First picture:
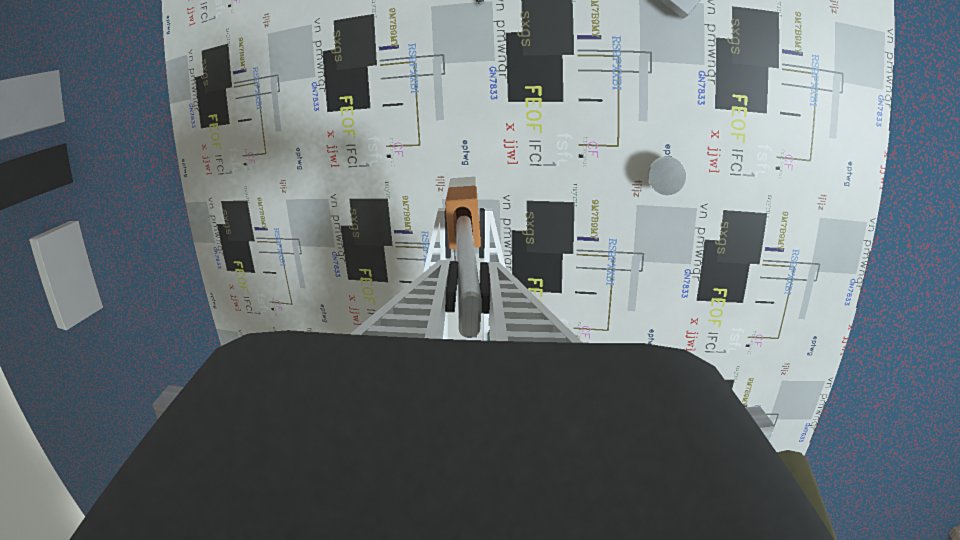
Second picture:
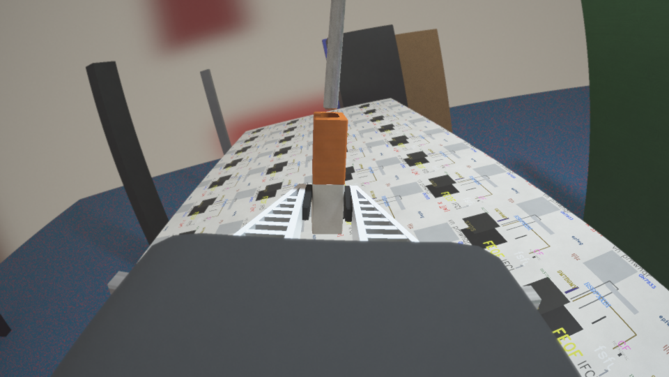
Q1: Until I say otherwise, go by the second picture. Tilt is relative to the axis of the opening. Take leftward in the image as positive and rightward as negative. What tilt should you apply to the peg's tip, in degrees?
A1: -2°
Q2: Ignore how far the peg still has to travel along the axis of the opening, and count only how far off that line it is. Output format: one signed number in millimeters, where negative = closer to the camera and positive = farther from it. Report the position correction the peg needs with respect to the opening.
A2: 1.7
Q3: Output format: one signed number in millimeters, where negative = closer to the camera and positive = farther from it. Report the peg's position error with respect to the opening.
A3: -1.7
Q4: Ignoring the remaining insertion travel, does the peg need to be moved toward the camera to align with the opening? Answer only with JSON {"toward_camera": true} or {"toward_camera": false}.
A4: {"toward_camera": false}
